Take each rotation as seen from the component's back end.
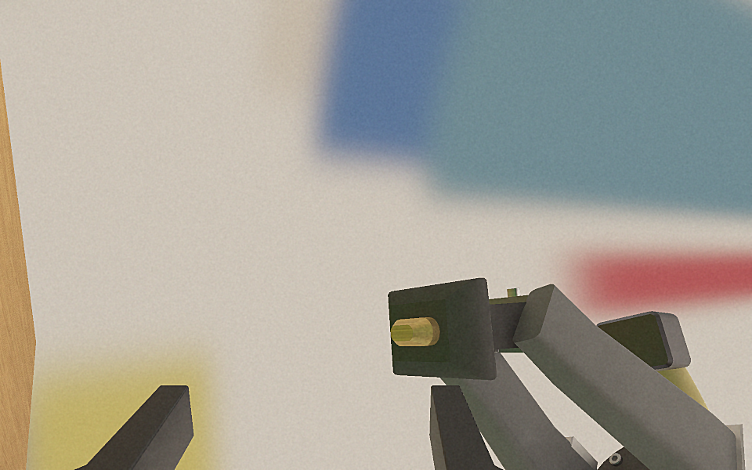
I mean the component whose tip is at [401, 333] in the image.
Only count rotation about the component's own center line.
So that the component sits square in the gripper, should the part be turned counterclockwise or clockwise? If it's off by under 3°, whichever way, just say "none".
clockwise
